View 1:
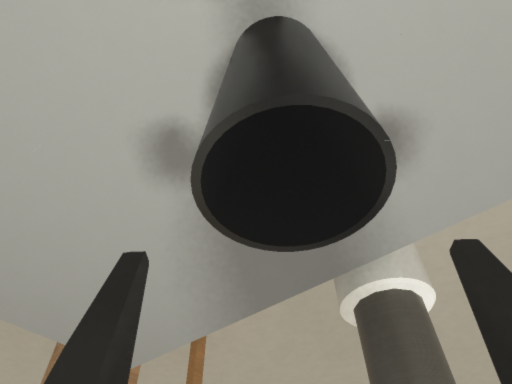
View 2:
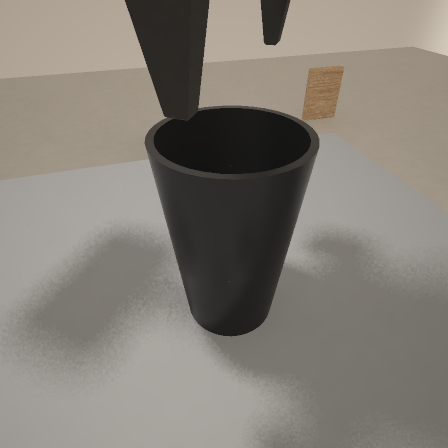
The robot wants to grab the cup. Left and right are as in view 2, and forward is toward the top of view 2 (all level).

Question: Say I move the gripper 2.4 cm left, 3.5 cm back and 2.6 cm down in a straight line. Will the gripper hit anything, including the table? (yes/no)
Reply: no
